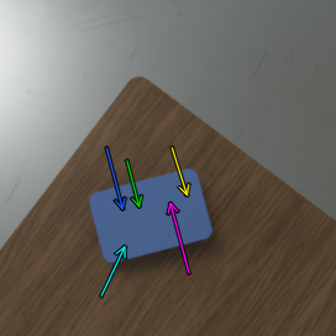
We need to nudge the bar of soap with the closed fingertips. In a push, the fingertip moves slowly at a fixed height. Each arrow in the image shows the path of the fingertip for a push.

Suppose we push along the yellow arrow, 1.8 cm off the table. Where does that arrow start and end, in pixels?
From [171, 147] to [187, 195]

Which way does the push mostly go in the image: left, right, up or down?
down

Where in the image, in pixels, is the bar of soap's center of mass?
[148, 215]

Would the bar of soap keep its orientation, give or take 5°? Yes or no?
No
